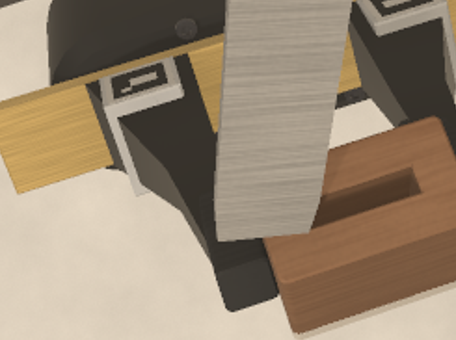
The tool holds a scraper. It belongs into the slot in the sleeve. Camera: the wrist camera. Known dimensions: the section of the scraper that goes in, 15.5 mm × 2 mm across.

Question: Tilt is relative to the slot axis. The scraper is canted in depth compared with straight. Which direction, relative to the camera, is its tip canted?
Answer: Toward the camera
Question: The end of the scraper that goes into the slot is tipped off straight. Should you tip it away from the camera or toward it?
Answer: away
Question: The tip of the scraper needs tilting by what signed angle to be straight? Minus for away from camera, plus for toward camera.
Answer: -19.3°
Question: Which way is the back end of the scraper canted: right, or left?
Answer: It's canted right.
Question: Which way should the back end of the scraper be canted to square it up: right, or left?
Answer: It should be canted left.
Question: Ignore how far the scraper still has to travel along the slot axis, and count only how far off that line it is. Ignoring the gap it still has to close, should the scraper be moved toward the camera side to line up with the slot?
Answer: No
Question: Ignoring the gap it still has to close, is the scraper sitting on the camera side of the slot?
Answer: Yes
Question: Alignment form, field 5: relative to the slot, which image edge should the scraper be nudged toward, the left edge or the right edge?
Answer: Right edge
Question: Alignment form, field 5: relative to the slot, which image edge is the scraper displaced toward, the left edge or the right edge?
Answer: Left edge
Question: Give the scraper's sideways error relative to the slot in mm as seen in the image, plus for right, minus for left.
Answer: -15.7 mm
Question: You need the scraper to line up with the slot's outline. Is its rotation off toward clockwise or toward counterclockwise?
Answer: It's off toward clockwise.
